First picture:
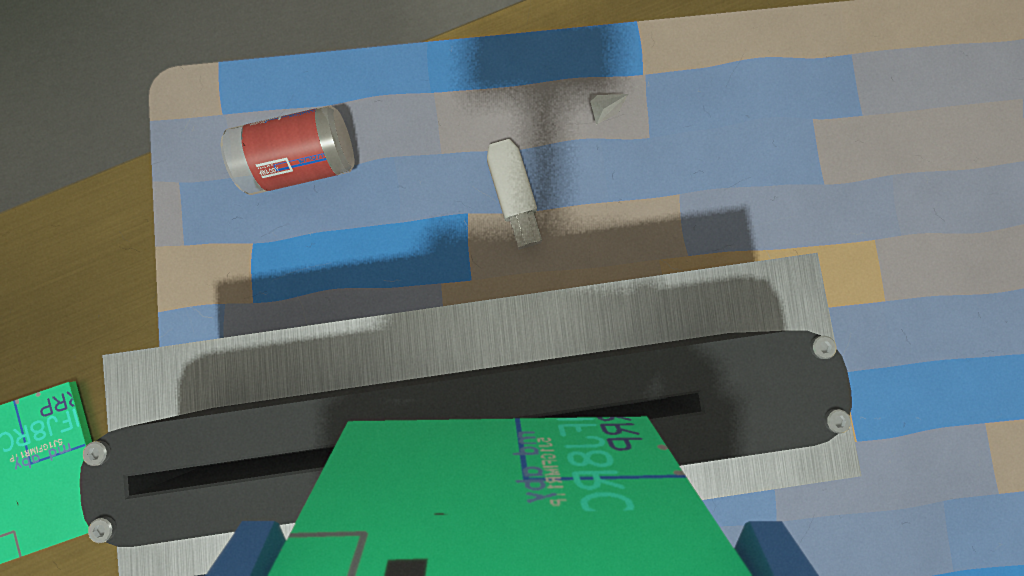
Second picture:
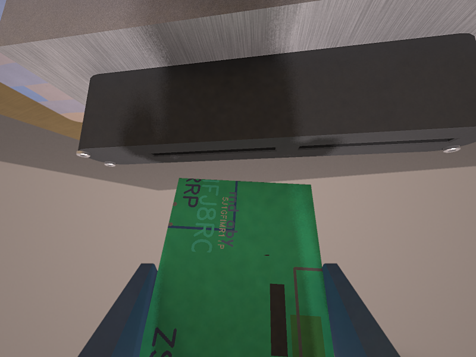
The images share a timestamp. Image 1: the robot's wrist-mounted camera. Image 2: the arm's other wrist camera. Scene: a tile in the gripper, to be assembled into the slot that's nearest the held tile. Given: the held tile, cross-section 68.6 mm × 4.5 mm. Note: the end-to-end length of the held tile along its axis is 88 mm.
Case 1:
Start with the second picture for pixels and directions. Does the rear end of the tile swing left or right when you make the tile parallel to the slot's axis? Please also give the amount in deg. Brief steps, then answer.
Leading end at x=244, y=183
50 mm back along its center line: x=239, y=290
If it were straight, that would be at x=245, y=285
The difference has a component of 7.9 px left
At about 2.25 px/mm, that's 7.9 / 2.25 = 3.5 mm
Its rear end leans asin(3.5 / 50) = 4° that way, so its leading end points right
=> Right, 4°

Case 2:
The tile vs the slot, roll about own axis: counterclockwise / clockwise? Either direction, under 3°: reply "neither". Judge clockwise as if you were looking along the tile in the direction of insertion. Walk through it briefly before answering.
Across its leading end, its midline runs from x=180, y=179 to x=309, y=186
Matched to the slot, that would run from x=182, y=184 to x=311, y=181
So it's rolled about 8° clockwise
=> Clockwise

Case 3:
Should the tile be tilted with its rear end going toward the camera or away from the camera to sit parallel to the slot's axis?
Away
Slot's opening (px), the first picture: x=570, y=421
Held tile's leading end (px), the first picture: x=499, y=427
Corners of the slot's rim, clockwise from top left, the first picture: x=437, y=431, x=699, y=392, x=702, y=411, x=439, y=450
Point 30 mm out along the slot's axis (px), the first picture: x=584, y=441
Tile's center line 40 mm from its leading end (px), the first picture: x=507, y=539
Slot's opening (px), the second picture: x=211, y=152
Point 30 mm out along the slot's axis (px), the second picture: x=209, y=208
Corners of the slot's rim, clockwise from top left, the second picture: x=149, y=153, x=275, y=147, x=275, y=150, x=154, y=156
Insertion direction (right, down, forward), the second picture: [0.00, -0.98, 0.21]
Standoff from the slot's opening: 16.7 mm
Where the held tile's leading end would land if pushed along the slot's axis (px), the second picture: x=244, y=153
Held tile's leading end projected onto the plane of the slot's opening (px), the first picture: x=500, y=418

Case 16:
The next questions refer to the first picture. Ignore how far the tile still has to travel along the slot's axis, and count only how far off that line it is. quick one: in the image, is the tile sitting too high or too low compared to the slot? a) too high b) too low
a
